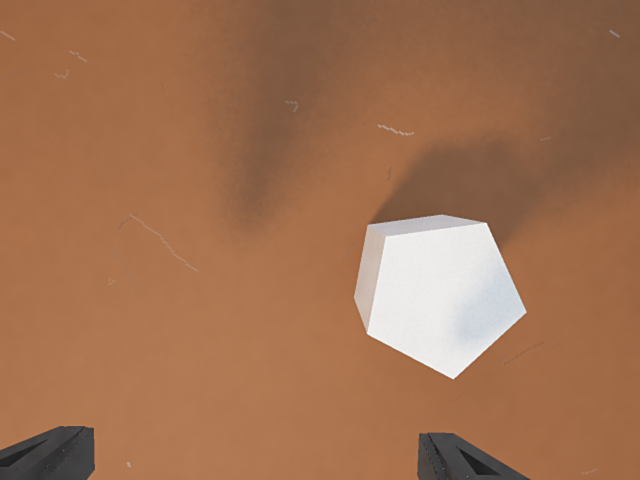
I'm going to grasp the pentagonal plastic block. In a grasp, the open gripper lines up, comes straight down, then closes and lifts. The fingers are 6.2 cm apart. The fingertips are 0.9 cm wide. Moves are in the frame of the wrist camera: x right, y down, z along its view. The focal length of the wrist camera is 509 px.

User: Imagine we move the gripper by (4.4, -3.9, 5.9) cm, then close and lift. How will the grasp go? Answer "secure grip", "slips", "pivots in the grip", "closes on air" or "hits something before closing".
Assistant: secure grip

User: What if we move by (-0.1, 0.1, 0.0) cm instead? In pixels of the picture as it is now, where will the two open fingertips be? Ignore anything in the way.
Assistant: (87, 453) and (410, 458)

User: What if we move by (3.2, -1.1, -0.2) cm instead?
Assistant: (260, 393) and (588, 399)

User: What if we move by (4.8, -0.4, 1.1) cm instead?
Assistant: (344, 408) and (632, 414)

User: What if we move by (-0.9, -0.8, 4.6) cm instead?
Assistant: (135, 354) and (354, 358)
